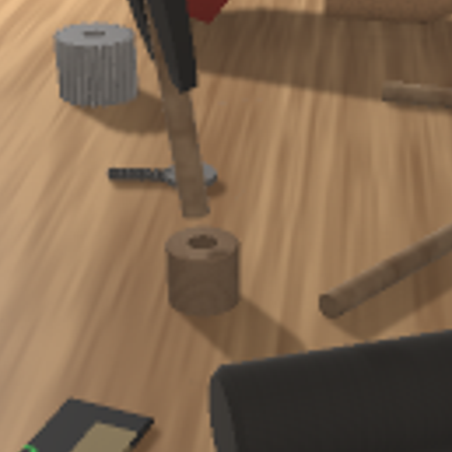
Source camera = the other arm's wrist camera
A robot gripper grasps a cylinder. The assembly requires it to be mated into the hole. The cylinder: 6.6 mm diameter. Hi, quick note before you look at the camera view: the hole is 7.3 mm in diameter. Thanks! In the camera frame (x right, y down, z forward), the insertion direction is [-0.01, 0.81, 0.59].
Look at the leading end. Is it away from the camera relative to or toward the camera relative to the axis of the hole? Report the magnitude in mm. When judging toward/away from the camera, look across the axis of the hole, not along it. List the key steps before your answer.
Leading end at (196, 213), hole at (202, 242)
Gap along the axis ≈ 6.3 mm
Pushed straight in, it lands at (197, 237)
Its miss has a component of 5.2 px away from the camera
Scale that way ≈ 1.93 px/mm
Offset = 5.2 / 1.93 = 2.7 mm
Final answer: Away, 2.7 mm
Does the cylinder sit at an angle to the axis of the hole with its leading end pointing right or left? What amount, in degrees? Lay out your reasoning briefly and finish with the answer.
Leading end at (196, 213)
20 mm back along its center line: (182, 132)
If it were straight, that would be at (193, 132)
The difference has a component of 11.1 px left
At about 4.42 px/mm, that's 11.1 / 4.42 = 2.5 mm
Its tail end leans asin(2.5 / 20) = 7° that way, so its leading end points right
Final answer: Right, 7 degrees
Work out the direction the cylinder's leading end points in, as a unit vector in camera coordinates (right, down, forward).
[0.12, 0.82, 0.56]
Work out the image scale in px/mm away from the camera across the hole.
1.9
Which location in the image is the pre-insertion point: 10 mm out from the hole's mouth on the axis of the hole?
(201, 204)
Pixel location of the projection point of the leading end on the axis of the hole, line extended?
(201, 218)
